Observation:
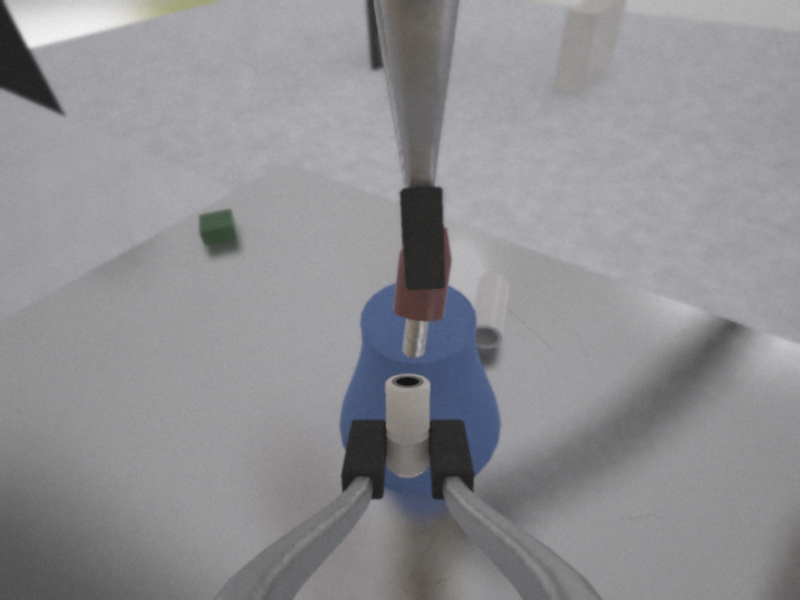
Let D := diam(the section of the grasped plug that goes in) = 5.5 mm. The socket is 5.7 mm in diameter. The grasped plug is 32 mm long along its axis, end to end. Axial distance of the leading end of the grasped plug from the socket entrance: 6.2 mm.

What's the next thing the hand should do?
Tilt the grasped plug's rear end 7° left and 3° farther from the camera, pivoting on its leading end. Move the grasped plug 1 mm left and 2 mm closer to the camera. Then push it straight in.
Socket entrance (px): [407, 381]
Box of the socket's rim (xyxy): [396, 377, 419, 386]
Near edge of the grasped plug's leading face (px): [412, 358]
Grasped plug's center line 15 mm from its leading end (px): [420, 296]
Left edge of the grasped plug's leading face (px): [405, 354]
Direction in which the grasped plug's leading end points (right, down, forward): [-0.12, 0.95, 0.28]
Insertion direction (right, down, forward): [0.00, 0.97, 0.22]
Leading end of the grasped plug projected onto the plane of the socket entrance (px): [412, 378]
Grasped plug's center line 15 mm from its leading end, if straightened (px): [413, 295]
